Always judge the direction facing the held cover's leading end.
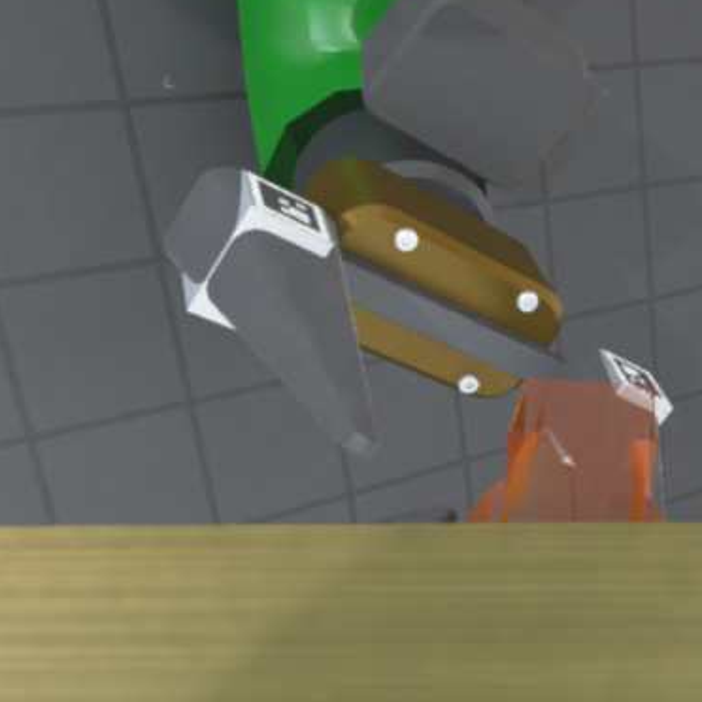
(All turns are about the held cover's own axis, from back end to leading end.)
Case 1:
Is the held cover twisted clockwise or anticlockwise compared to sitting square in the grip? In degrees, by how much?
5° anticlockwise

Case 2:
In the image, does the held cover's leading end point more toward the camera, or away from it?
Away

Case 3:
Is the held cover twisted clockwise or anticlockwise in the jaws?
Anticlockwise
